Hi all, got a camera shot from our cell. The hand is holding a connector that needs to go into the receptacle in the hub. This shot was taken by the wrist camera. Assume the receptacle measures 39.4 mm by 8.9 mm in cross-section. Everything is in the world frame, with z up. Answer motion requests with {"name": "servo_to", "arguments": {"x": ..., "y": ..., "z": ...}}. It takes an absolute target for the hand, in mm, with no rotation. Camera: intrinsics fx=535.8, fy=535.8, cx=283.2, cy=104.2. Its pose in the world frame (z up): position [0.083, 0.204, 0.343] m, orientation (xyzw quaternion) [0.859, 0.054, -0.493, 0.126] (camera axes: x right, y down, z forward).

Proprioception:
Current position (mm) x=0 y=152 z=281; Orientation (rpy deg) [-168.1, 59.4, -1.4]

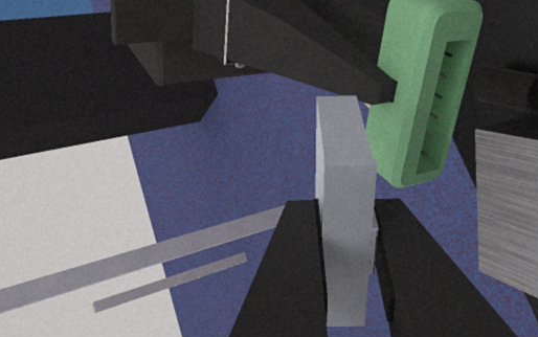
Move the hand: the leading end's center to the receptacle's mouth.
{"name": "servo_to", "arguments": {"x": -4, "y": 159, "z": 243}}
